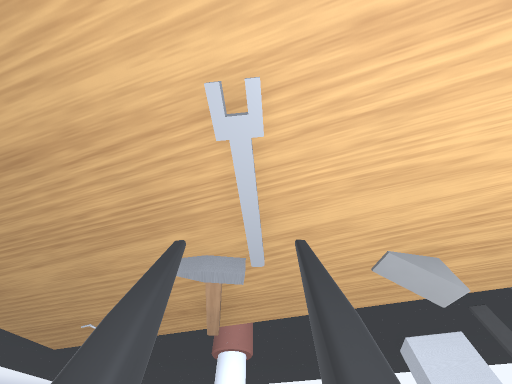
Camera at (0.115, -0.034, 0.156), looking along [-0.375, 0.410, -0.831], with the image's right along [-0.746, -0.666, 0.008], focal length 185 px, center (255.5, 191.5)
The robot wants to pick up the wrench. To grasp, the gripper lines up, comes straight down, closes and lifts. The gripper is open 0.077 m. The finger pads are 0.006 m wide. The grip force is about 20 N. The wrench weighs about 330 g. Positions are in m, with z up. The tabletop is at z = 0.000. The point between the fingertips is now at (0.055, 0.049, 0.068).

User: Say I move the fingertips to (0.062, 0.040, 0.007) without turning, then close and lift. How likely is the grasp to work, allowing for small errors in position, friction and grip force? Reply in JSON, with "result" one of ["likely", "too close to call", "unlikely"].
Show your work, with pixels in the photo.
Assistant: Open fingertips: (203, 183) and (285, 183)
Their height above the table: 0.007 m
Way in: clear.
The fingers overlap it by 0.004 m from their tips.
Width at the pads: 0.017 m
Once gripped, the pads press on it about 5° from head-on.
Weight: about 330 g
Center of mass: (248, 192), 0.011 m horizontally from the middle of where it's gripped
The pads can hold that.
Answer: {"result": "likely"}
